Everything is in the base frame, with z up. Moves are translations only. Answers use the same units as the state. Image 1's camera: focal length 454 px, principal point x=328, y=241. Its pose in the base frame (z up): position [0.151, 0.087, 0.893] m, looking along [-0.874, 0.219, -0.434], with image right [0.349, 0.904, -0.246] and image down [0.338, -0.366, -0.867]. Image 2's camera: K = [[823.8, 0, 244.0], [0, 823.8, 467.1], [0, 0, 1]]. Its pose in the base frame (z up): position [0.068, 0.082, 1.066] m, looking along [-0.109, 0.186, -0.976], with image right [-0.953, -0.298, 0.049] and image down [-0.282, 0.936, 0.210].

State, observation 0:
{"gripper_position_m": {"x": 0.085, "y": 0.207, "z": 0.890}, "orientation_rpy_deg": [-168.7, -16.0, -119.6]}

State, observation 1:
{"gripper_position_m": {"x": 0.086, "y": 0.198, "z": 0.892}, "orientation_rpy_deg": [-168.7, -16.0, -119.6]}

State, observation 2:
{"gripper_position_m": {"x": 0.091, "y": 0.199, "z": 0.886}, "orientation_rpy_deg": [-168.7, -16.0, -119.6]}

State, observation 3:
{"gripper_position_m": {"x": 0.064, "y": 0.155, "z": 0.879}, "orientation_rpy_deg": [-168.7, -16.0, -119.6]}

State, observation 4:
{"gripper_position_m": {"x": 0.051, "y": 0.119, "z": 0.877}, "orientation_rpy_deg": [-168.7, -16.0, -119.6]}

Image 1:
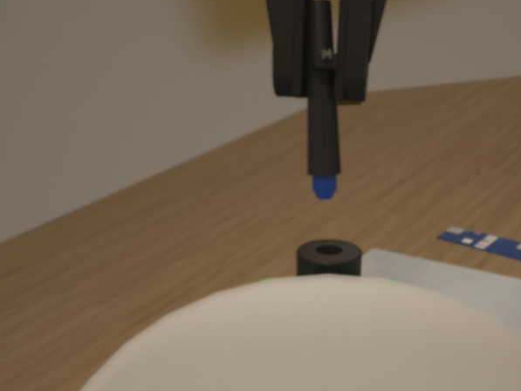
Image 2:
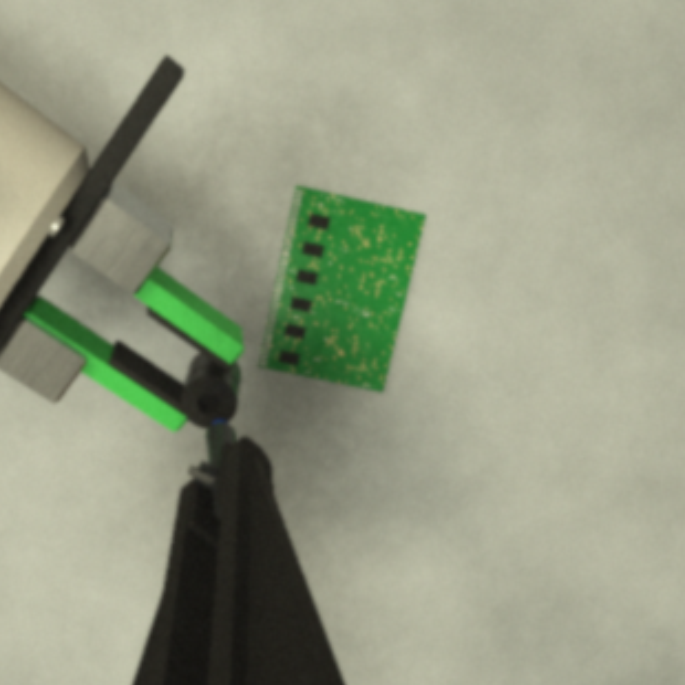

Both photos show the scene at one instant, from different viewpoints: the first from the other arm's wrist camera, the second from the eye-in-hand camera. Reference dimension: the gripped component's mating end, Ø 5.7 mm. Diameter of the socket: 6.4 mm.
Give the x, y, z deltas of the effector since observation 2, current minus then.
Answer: {"x": -0.040, "y": -0.080, "z": -0.009}
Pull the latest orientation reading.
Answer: [-168.7, -16.0, -119.6]
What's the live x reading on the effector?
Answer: 0.051
